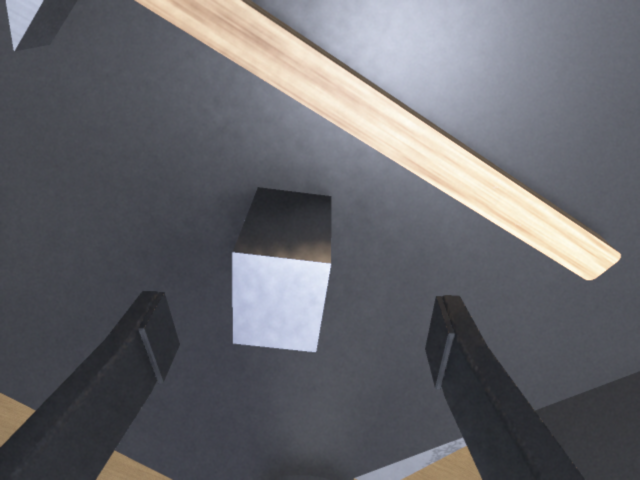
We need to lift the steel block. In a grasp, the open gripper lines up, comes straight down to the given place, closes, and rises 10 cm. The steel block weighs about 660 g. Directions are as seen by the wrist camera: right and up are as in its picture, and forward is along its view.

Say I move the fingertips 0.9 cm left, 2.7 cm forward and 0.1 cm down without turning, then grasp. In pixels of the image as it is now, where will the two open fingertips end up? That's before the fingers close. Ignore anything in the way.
(177, 308) and (388, 311)

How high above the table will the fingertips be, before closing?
5.0 cm

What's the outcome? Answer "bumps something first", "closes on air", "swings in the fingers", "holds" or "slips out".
holds

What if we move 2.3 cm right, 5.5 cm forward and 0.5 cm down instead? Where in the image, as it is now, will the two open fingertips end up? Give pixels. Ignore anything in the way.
(266, 305) and (446, 308)

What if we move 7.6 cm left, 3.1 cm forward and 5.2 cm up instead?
(16, 176) and (219, 177)

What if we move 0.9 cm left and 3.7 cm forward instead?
(185, 301) and (382, 304)
